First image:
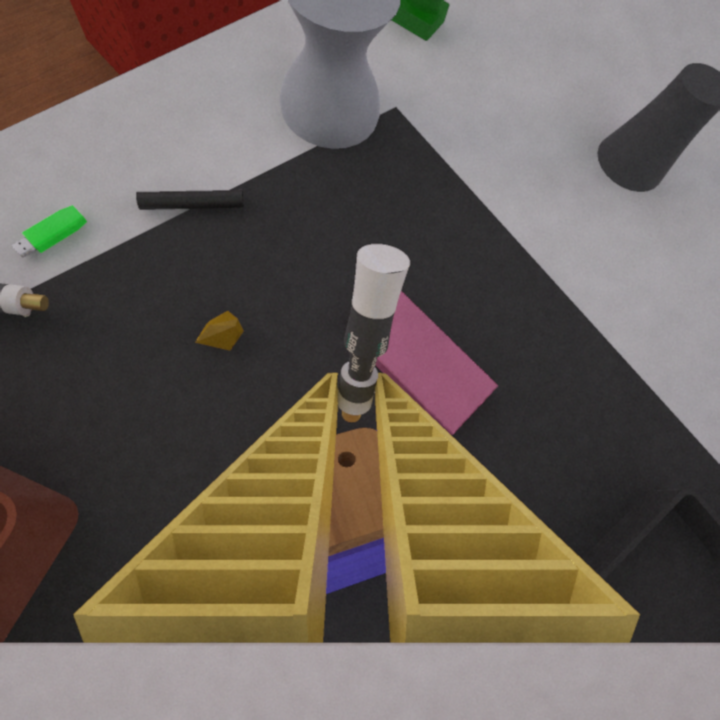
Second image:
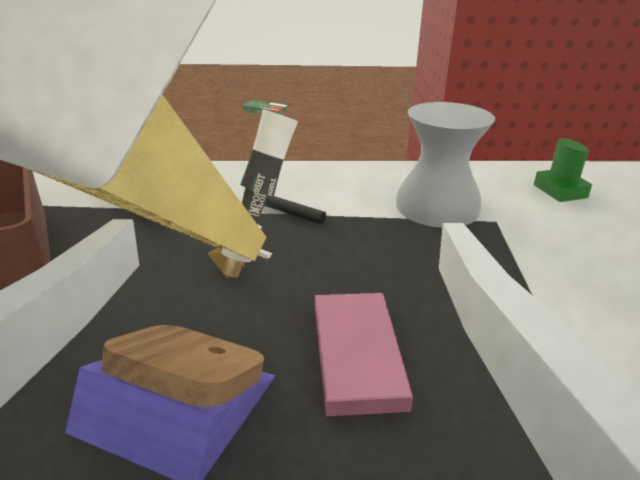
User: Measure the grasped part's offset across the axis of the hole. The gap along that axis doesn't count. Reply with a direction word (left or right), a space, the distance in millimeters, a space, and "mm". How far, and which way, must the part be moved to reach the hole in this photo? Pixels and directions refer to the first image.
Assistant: left 2.0 mm
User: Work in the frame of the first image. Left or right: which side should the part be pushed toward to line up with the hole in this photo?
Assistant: left
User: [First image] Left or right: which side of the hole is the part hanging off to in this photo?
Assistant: right
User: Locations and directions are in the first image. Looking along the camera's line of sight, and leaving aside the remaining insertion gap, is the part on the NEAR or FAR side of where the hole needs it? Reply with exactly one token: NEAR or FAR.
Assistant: NEAR
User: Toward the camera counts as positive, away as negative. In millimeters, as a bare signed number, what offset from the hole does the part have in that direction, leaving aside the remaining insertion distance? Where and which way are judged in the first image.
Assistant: 1.7
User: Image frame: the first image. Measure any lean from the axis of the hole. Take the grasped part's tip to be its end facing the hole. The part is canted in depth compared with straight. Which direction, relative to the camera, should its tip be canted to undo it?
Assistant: Away from the camera
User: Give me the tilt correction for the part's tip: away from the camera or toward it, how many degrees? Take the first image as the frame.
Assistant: Away from the camera, 3°
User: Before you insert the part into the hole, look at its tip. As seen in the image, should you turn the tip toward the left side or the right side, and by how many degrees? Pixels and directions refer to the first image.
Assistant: The right side, 8 degrees
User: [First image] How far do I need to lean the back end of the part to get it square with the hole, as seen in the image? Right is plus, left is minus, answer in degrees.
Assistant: -8°
